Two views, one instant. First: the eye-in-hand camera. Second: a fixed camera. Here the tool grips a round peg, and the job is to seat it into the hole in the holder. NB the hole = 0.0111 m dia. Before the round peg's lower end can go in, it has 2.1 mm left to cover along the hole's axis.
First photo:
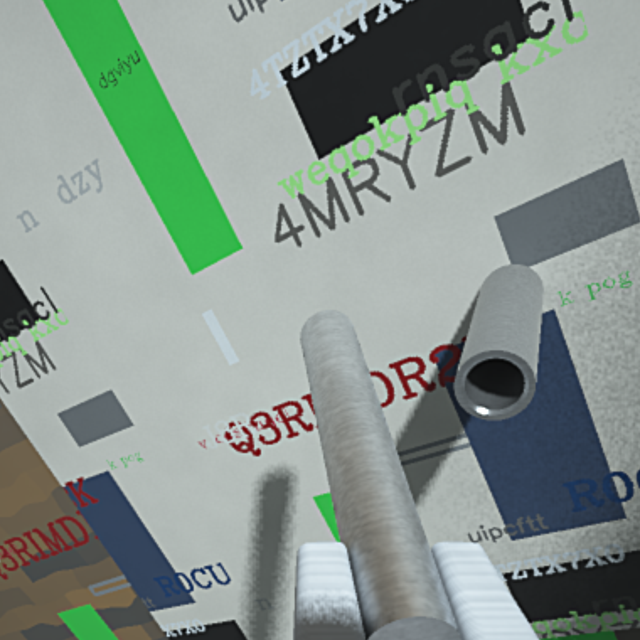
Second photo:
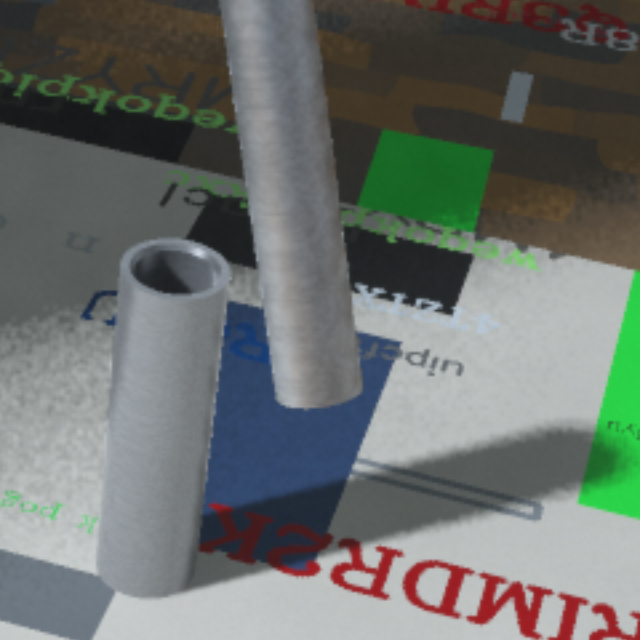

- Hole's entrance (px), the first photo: (494, 386)
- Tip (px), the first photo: (327, 335)
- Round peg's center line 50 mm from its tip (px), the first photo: (366, 482)
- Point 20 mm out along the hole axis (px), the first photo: (484, 436)
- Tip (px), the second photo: (319, 392)
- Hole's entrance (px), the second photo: (175, 268)
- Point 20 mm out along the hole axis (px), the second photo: (188, 139)
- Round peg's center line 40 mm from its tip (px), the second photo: (276, 77)
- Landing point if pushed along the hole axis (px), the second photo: (317, 406)
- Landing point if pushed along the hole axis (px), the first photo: (329, 331)
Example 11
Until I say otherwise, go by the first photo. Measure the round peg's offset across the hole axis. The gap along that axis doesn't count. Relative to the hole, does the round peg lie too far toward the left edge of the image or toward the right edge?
It lies too far toward the left edge.
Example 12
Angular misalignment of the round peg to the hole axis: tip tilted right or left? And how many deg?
Left, 21 degrees
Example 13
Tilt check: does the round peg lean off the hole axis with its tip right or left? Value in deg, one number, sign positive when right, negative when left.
-21
